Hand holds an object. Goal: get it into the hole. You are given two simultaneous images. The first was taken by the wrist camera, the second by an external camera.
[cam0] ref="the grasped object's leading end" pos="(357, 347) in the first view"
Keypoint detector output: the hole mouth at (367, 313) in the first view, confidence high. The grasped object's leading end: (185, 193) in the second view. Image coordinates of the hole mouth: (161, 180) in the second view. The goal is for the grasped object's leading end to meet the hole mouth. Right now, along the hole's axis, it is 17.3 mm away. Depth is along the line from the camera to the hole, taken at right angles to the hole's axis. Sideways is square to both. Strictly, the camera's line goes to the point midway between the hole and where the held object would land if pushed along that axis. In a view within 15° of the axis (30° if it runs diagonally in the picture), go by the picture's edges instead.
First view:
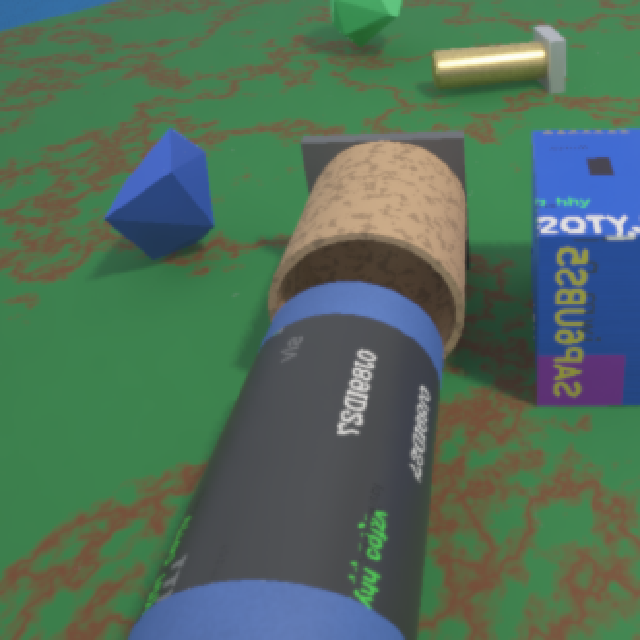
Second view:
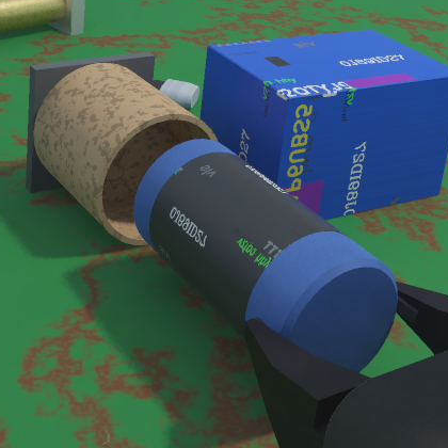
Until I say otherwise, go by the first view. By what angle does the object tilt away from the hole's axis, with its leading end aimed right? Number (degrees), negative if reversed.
+1

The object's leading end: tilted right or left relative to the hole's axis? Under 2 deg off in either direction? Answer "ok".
ok

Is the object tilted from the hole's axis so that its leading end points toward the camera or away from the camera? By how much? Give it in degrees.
0 deg

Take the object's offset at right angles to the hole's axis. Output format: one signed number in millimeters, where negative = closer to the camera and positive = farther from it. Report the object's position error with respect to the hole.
-2.9
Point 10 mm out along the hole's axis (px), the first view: (362, 337)
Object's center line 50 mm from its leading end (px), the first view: (312, 518)
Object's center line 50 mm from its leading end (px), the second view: (259, 257)
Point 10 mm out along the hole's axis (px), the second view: (174, 191)
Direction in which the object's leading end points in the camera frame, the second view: [-0.53, -0.34, 0.78]
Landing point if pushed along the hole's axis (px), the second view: (162, 174)
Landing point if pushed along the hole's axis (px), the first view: (366, 306)
